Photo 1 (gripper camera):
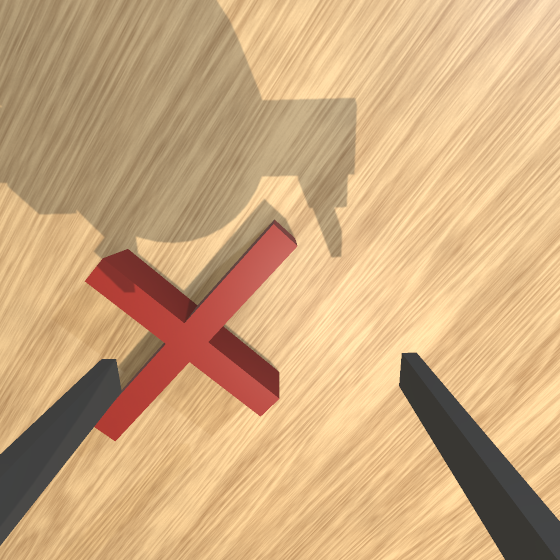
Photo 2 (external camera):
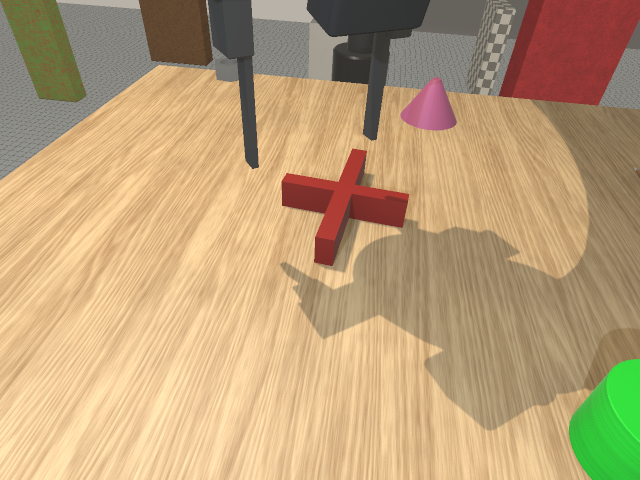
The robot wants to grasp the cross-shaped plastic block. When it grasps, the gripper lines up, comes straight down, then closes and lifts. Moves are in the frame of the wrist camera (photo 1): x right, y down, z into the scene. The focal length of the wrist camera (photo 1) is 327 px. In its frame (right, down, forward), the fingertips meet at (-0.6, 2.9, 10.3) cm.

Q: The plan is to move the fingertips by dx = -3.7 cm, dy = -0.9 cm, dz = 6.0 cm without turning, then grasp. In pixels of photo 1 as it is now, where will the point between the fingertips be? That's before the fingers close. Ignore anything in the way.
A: (191, 319)

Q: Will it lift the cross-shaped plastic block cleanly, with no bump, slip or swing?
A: Yes.

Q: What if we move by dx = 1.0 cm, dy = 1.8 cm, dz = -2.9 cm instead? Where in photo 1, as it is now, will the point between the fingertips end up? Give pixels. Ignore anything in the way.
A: (294, 488)

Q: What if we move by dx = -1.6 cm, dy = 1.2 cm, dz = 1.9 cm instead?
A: (218, 389)

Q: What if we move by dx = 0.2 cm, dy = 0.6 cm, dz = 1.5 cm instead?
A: (268, 376)

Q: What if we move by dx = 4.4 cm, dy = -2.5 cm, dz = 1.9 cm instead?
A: (381, 289)

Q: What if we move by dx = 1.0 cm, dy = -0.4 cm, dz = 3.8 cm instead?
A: (288, 337)

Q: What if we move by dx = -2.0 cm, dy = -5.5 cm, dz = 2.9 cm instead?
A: (213, 214)
